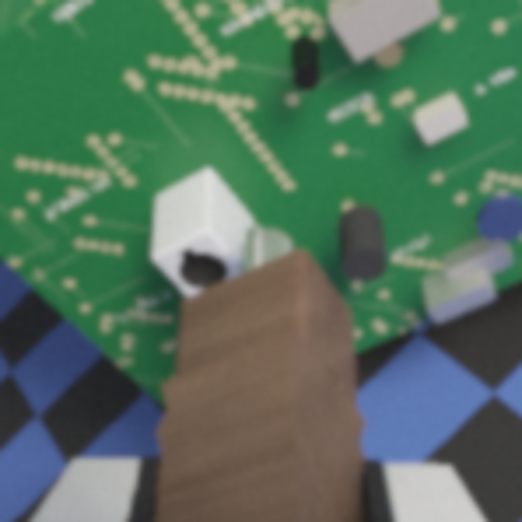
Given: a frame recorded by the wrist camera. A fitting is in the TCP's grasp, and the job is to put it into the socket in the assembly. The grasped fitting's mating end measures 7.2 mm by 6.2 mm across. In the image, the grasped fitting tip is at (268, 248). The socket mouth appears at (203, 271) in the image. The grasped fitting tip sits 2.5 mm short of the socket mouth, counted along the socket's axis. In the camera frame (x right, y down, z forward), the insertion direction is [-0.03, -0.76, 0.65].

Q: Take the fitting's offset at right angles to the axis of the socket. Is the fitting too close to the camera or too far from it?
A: Too close

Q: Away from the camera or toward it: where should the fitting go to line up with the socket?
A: Away from it

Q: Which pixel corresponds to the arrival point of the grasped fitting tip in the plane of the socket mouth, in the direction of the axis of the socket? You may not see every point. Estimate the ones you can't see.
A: (267, 234)

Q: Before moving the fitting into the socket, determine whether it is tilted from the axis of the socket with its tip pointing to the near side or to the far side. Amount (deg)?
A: far side, 1°

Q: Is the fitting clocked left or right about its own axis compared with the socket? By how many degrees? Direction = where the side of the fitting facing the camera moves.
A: right, 2°

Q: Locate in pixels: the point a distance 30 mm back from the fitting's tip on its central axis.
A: (265, 432)

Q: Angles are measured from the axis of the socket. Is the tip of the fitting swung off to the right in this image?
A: Yes.

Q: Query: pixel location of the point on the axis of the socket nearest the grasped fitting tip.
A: (203, 284)

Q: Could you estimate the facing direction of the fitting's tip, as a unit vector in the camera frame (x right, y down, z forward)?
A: [0.00, -0.74, 0.67]

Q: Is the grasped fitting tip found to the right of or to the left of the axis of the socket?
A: right
